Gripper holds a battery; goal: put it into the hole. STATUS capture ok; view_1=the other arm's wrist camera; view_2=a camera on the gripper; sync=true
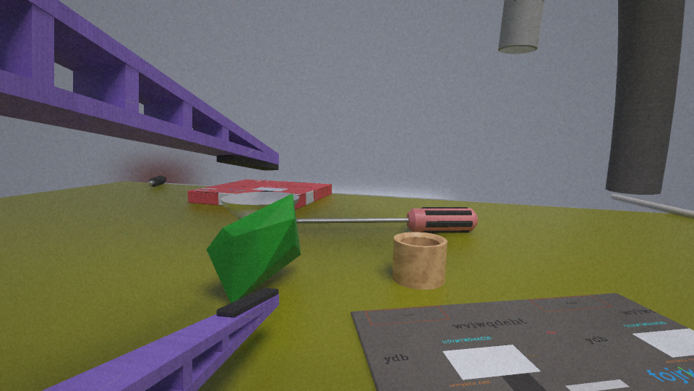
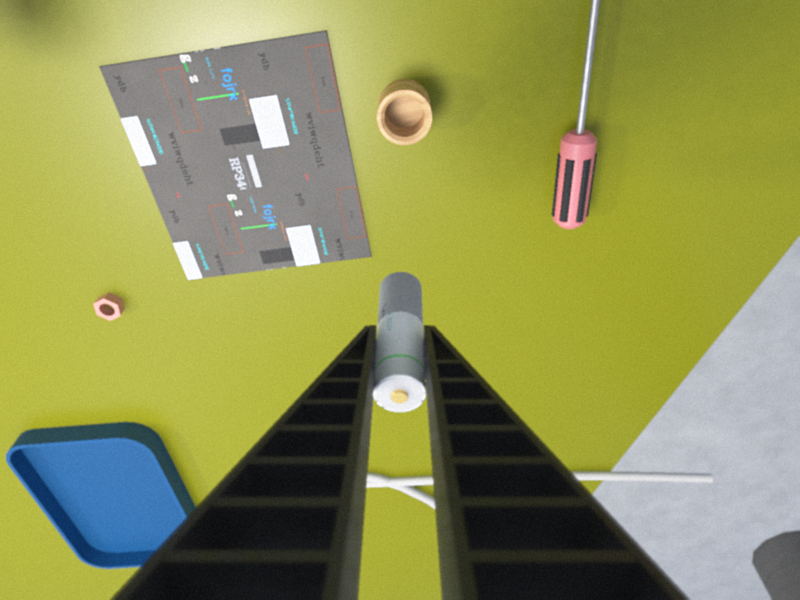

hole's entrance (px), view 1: (420, 239)
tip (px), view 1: (517, 50)
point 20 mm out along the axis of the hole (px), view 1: (422, 194)
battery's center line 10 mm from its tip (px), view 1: (520, 23)
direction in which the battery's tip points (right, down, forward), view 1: [-0.05, 0.98, 0.19]
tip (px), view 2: (400, 288)
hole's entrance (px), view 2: (404, 118)
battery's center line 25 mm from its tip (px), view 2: (400, 335)
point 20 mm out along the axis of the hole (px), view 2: (404, 133)
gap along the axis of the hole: 78.4 mm
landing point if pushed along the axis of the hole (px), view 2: (400, 194)
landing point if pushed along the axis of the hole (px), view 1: (499, 240)
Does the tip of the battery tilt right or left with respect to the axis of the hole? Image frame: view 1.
left
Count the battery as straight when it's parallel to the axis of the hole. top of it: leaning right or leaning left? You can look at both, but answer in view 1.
right
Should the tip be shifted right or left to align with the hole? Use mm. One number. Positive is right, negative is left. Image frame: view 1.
-33.1
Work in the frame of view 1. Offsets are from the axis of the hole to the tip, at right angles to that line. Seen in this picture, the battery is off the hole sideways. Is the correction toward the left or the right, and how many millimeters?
Toward the left, 33.1 mm
